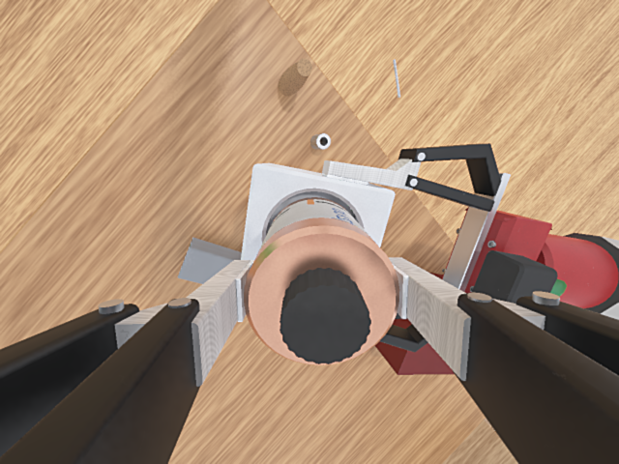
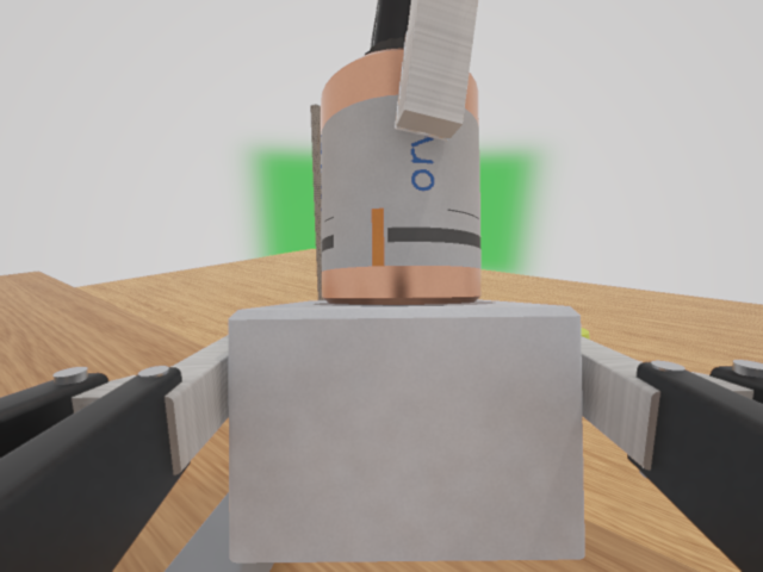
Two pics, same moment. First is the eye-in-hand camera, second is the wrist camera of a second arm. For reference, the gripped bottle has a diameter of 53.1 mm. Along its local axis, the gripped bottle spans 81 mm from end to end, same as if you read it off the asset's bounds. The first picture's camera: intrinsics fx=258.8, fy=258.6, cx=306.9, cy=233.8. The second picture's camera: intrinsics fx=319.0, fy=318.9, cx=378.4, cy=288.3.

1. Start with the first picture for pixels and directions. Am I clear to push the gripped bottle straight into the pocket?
Yes. It's lined up and straight, so push it straight in.
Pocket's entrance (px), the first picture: (313, 240)
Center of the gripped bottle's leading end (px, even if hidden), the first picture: (313, 241)
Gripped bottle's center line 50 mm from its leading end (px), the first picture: (318, 278)
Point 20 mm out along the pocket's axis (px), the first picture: (315, 251)
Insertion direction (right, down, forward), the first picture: [-0.02, -0.27, 0.96]
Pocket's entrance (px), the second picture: (402, 302)
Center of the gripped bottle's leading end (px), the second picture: (400, 302)
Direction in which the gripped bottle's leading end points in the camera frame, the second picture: [0.01, 1.00, -0.01]
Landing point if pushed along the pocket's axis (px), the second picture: (400, 302)
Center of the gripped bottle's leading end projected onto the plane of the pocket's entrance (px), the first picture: (313, 241)
